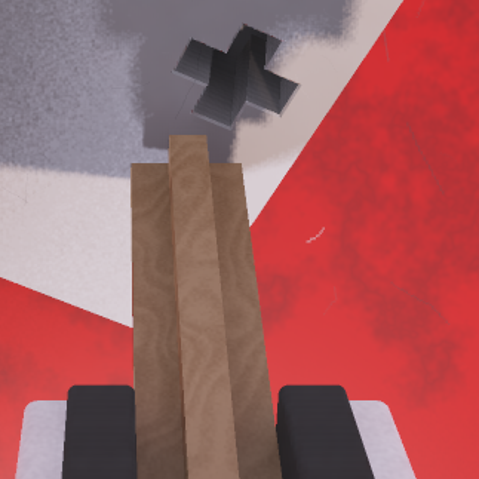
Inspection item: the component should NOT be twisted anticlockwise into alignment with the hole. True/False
True
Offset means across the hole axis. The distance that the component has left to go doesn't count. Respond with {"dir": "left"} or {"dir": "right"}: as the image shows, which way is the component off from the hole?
{"dir": "left"}
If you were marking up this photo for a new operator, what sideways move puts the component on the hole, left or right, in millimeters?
Right, 5.8 mm
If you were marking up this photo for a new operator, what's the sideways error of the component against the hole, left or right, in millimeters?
Left, 5.8 mm
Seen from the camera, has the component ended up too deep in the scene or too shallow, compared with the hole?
Too deep
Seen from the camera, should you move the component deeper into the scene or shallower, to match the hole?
Shallower
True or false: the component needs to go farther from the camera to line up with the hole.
False
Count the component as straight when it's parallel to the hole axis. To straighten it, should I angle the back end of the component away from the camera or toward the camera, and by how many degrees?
Toward the camera, 3 degrees
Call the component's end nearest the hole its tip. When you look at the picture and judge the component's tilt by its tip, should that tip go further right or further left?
The tip should go further right.
